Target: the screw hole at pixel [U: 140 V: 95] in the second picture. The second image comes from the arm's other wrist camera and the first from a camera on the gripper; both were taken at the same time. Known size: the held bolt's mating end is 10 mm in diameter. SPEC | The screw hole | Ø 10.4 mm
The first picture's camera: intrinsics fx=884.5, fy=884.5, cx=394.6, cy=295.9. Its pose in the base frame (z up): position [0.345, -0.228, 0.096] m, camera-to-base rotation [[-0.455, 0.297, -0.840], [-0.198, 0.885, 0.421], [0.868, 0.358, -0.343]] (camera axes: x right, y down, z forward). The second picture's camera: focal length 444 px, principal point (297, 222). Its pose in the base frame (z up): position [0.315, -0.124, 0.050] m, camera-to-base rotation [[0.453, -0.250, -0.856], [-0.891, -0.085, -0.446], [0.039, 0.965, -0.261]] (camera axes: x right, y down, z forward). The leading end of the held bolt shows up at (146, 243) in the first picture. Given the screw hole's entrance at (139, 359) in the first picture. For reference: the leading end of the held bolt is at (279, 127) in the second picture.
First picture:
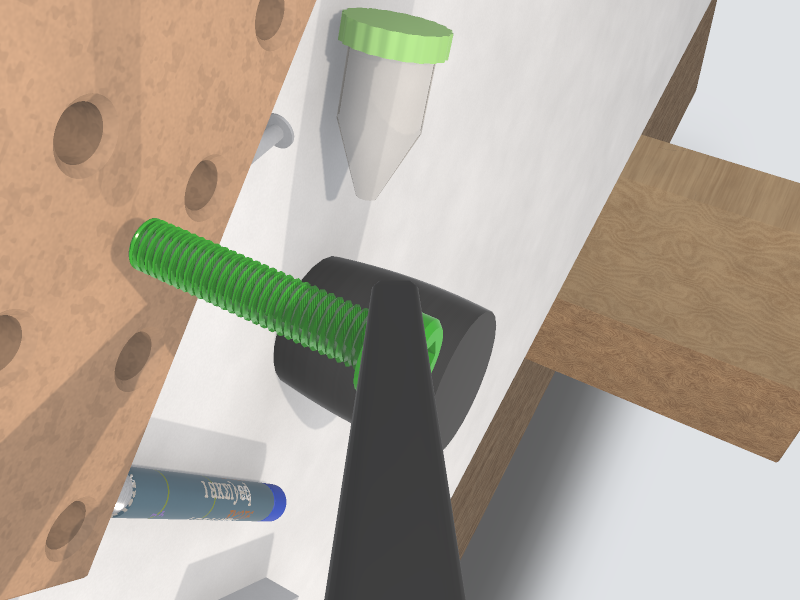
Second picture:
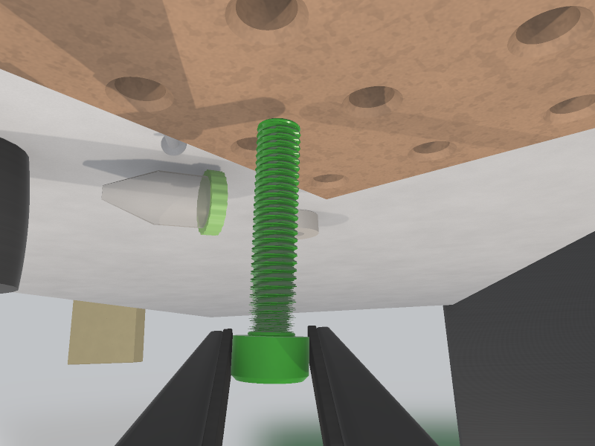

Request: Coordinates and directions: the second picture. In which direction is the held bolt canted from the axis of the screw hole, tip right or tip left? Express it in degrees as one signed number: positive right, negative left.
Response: 3
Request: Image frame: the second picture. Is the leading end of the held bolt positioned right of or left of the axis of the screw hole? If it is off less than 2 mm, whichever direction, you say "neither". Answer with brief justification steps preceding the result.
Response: Tip at (279, 127), screw hole at (140, 95)
Gap along the axis ≈ 5.2 mm
Pushed straight in, it lands at (278, 106)
Its miss has a component of 138.4 px right
Scale that way ≈ 4.62 px/mm
Offset = 138.4 / 4.62 = 30.0 mm
Answer: right
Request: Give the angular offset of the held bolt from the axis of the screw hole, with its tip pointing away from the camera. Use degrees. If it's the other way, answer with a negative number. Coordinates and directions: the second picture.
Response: -3
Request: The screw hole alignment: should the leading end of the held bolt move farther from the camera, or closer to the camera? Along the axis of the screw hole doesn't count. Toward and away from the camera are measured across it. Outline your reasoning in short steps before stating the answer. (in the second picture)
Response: The second picture: tip at (279, 127), screw hole at (140, 95)
The first picture: tip at (146, 243), screw hole at (139, 359)
Let g be the gap along the axis, d the offset away from the second picture's camera, and s the offset to the right in the second picture
s ≈ 30.0 mm
In the second picture it looks 2.4 mm out along the axis: 0.86 g + 0.5 d - 0.08 s = 2.4
In the first picture it looks -18.2 mm across the axis (down is positive): -0.81 d - 0.58 s = -18.2
Solving: g = 5.0 mm, d = 1.0 mm
Answer: closer
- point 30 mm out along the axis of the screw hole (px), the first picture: (264, 421)
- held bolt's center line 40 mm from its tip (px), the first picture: (346, 332)
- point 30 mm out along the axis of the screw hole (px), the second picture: (132, 231)
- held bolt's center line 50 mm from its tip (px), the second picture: (270, 358)
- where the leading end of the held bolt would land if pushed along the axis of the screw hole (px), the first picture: (122, 233)
